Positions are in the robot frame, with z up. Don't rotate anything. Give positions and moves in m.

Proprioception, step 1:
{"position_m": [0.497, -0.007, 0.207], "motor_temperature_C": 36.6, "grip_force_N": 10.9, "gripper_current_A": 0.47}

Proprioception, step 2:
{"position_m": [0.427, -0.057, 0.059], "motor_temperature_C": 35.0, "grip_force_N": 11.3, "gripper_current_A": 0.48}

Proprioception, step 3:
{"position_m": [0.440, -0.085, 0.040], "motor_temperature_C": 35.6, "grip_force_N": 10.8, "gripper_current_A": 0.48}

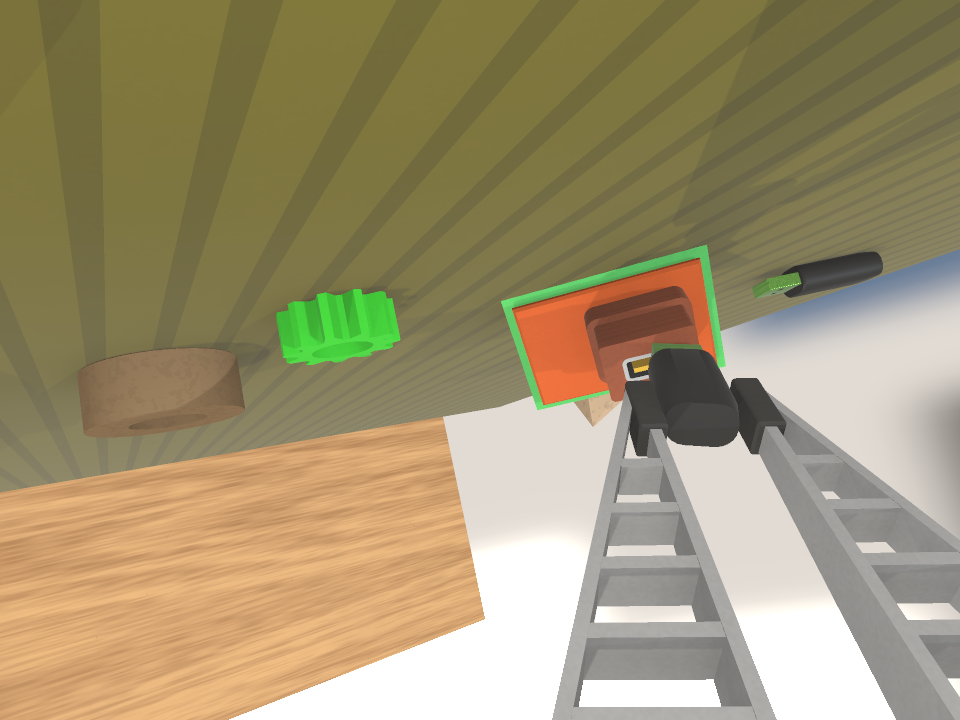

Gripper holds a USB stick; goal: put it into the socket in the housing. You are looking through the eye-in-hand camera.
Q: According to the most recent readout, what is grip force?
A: 10.8 N
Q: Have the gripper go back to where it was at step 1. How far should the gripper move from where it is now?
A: [0.057, 0.078, 0.167]
